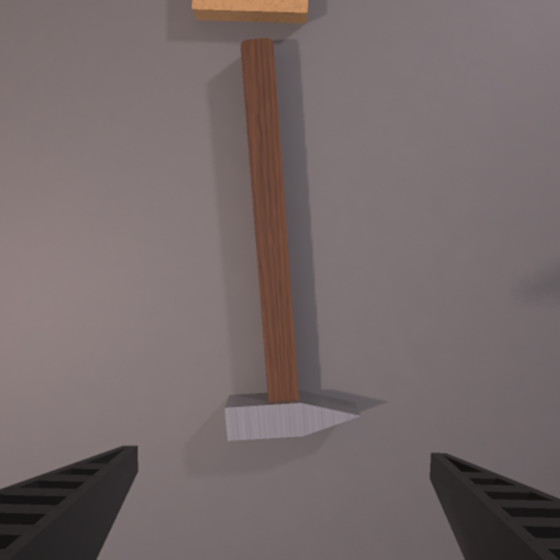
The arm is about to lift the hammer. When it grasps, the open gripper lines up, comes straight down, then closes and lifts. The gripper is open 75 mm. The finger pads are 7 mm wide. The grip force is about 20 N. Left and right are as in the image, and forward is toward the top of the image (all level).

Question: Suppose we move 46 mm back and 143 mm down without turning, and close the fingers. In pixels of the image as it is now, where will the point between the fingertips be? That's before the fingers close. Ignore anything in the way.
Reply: (285, 408)

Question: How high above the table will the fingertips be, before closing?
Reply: 12 mm

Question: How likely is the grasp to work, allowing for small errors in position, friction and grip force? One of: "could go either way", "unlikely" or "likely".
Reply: unlikely

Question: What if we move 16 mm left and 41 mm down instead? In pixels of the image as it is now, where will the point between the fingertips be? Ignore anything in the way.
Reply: (239, 399)

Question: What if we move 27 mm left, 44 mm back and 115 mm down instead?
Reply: (235, 427)

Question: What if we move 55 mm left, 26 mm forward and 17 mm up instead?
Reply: (21, 385)

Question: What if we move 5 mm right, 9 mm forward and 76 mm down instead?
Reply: (295, 349)
